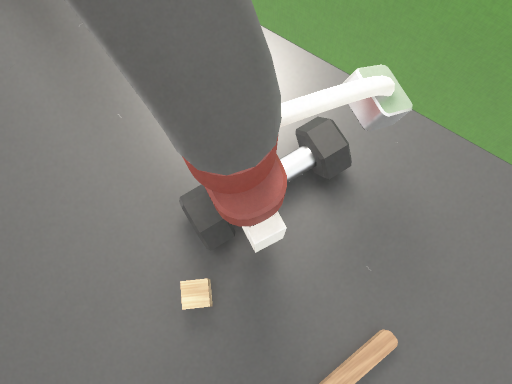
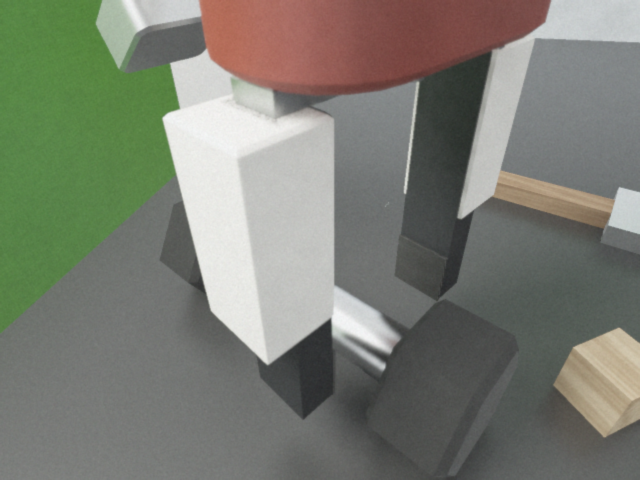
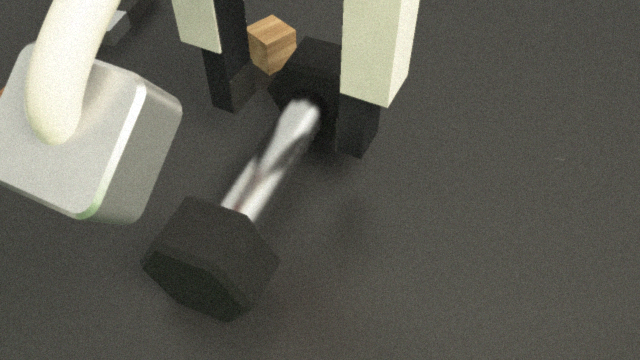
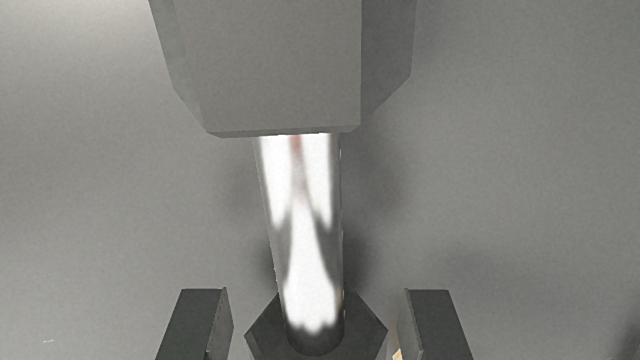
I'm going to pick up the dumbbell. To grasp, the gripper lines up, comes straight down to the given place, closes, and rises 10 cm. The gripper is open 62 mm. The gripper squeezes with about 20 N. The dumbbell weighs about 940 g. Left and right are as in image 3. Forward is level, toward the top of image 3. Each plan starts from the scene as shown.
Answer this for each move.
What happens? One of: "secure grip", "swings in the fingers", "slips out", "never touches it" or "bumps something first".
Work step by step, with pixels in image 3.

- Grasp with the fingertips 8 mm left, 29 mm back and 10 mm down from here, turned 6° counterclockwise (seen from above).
Open fingertips: (226, 155) and (332, 186)
Their height above the table: 21 mm
Way in: clear.
The fingers overlap it by 17 mm from their tips.
Width at the pads: 24 mm
Once gripped, the pads press on it head-on.
Weight: about 940 g
Center of mass: (272, 163), 1 mm horizontally from the middle of where it's gripped
The pads can hold that.
Answer: secure grip

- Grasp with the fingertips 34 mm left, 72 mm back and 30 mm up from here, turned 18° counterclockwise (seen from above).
Open fingertips: (137, 177) and (277, 193)
Their height above the table: 61 mm
Way in: clear.
Between the pads: nothing. They close 9 mm short of it.
Answer: never touches it

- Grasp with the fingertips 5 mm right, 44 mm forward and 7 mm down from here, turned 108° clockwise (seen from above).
Open fingertips: (266, 102) and (338, 57)
Their height above the table: 24 mm
Way in: clear.
The fingers overlap it by 28 mm from their tips.
Width at the pads: 37 mm
Once gripped, the pads press on it about 10° from head-on.
Weight: about 940 g
Center of mass: (272, 163), 69 mm horizontally from the middle of where it's gripped
That's more twist than the pads can resist.
Answer: swings in the fingers

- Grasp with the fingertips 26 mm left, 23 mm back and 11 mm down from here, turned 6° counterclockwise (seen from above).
Open fingertips: (196, 148) and (298, 177)
Their height above the table: 20 mm
Way in: clear.
The fingers overlap it by 18 mm from their tips.
Width at the pads: 23 mm
Once gripped, the pads press on it head-on.
Weight: about 940 g
Center of mass: (272, 163), 1 mm horizontally from the middle of where it's gripped
The pads can hold that.
Answer: secure grip

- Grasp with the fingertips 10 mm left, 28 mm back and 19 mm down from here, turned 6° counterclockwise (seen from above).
Open fingertips: (224, 165) and (327, 195)
Their height above the table: 12 mm
Way in: clear.
The fingers overlap it by 26 mm from their tips.
Width at the pads: 24 mm
Once gripped, the pads press on it head-on.
Weight: about 940 g
Center of mass: (272, 163), 1 mm horizontally from the middle of where it's gripped
The pads can hold that.
Answer: secure grip
